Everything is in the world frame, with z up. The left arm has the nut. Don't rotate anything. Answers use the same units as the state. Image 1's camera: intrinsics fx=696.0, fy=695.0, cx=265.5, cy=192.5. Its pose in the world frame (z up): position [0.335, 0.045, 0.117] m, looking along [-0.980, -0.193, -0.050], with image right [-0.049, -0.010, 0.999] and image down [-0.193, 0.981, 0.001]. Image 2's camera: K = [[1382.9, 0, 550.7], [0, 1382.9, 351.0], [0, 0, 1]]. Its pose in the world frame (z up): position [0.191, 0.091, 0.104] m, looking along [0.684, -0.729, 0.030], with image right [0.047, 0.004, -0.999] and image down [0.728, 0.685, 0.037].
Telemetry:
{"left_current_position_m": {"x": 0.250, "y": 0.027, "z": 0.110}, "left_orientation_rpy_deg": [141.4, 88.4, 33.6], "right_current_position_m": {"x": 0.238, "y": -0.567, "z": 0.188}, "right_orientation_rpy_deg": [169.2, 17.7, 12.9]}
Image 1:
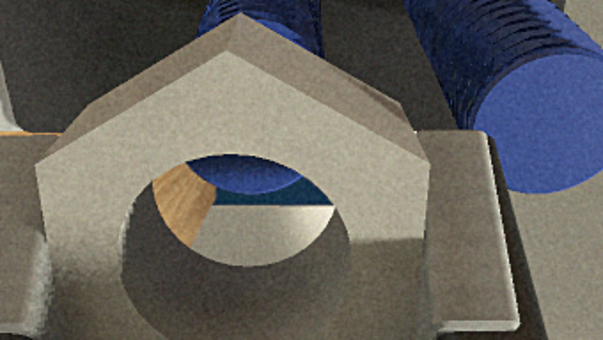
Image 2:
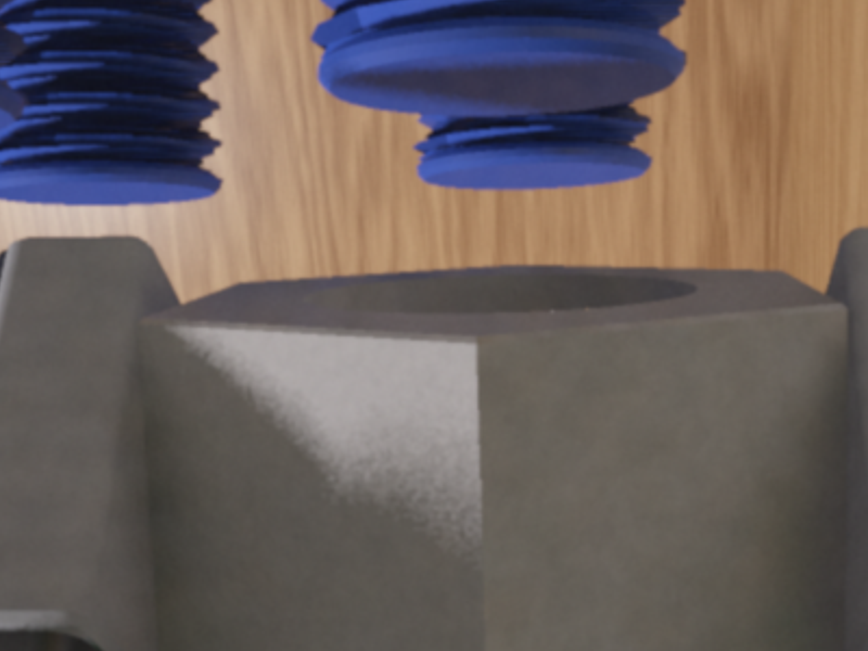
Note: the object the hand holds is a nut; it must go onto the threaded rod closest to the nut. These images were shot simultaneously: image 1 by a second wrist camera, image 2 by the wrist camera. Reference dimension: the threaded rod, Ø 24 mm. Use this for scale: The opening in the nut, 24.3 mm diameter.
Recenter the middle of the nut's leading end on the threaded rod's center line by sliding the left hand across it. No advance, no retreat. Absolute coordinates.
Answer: {"x": 0.251, "y": 0.026, "z": 0.110}
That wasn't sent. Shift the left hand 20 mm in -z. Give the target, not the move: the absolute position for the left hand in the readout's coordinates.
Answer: {"x": 0.250, "y": 0.027, "z": 0.090}
